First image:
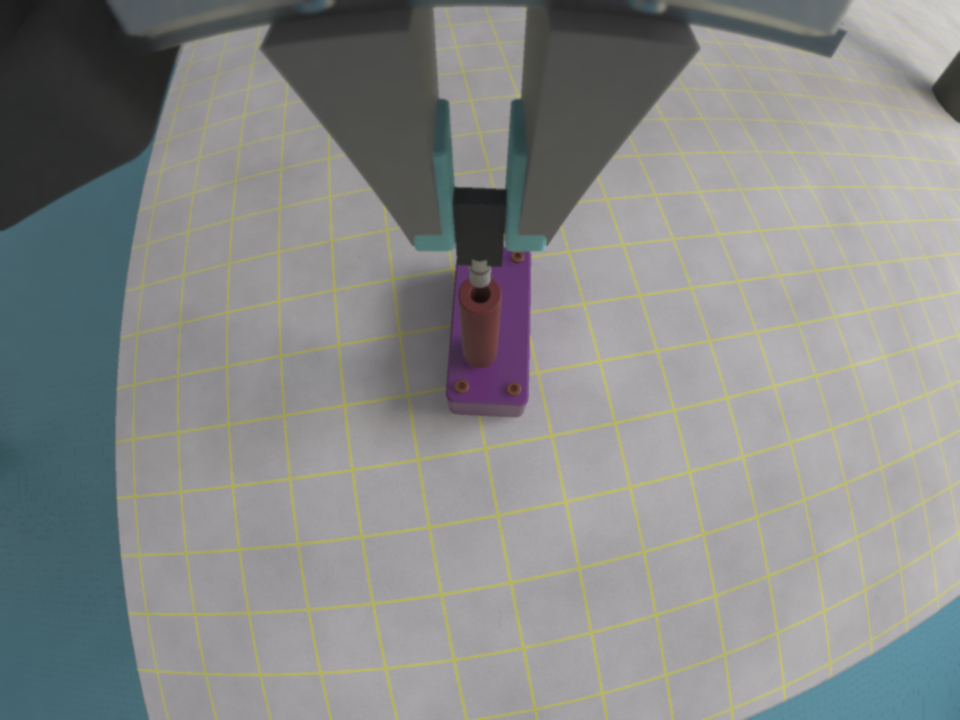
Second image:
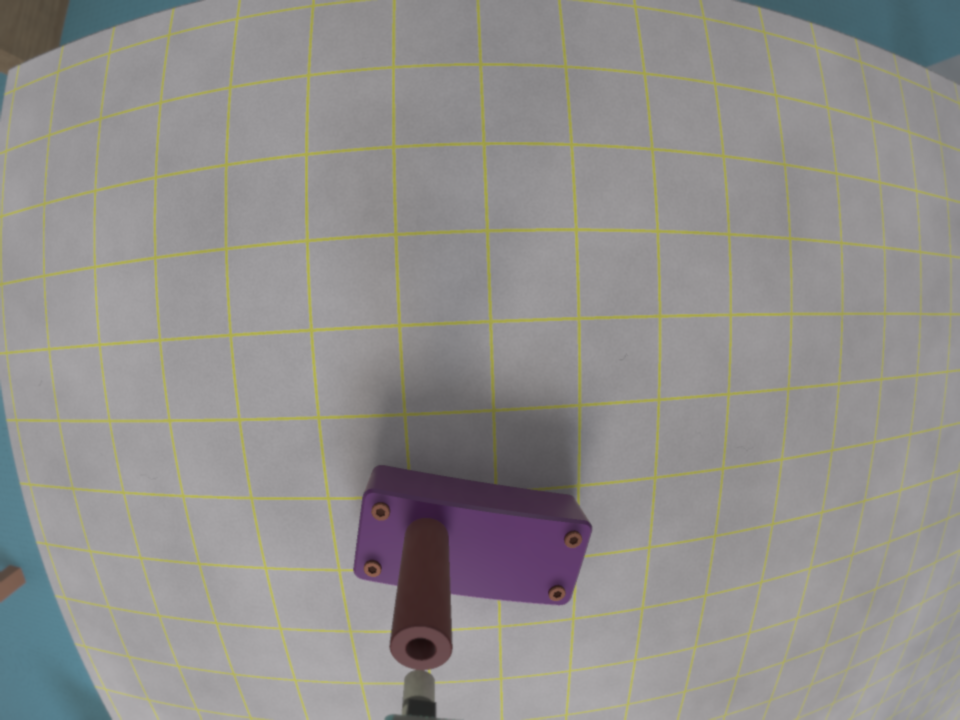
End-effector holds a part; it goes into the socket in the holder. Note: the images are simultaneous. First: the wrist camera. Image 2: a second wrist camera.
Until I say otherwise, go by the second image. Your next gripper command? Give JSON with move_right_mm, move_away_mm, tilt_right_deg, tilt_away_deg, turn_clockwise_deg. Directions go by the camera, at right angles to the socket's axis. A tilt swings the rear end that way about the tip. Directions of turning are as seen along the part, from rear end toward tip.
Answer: {"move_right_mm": 0.0, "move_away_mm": 0.0, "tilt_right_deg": 0, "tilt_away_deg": 0, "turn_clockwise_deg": 0}
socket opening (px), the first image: [480, 293]
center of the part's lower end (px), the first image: [480, 278]
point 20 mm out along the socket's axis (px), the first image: [480, 256]
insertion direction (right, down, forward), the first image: [0.00, 0.32, 0.95]
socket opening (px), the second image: [420, 649]
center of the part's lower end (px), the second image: [419, 679]
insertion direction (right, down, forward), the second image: [-0.07, -0.13, 0.99]
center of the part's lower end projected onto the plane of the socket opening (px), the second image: [420, 649]
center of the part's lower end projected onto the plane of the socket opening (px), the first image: [480, 293]
